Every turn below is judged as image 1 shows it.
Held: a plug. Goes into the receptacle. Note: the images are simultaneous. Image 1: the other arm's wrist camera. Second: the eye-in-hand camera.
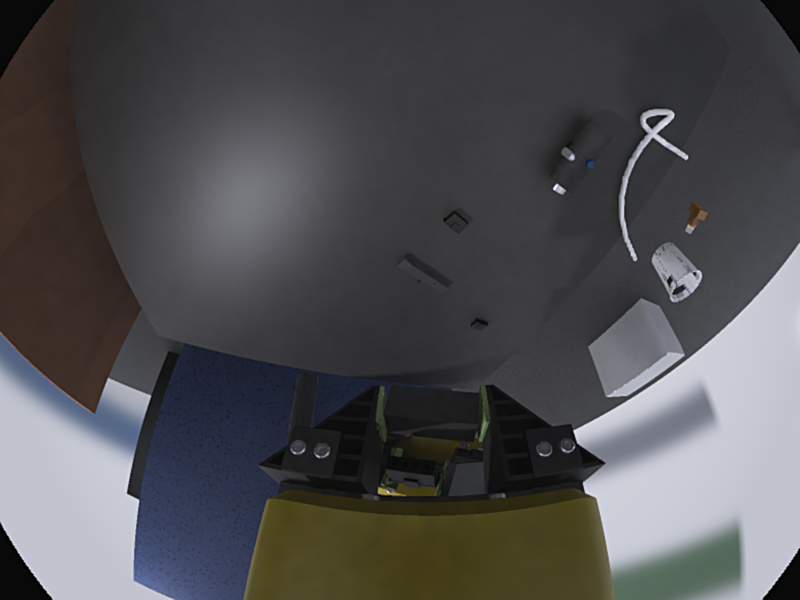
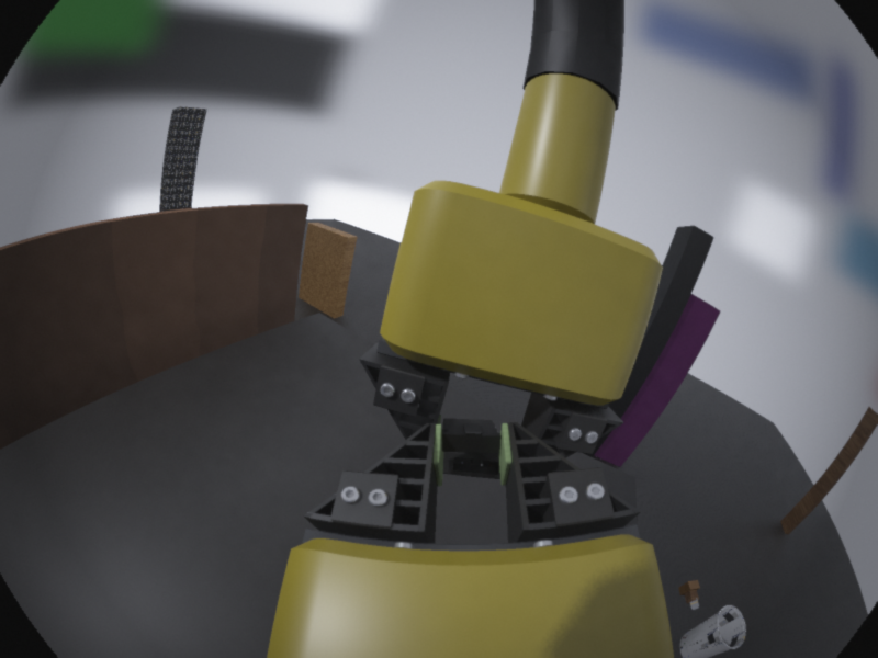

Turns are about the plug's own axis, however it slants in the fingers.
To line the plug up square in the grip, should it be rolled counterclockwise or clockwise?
clockwise
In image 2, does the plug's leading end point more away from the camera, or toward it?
away
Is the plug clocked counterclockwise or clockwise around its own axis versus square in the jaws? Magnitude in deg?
6° counterclockwise
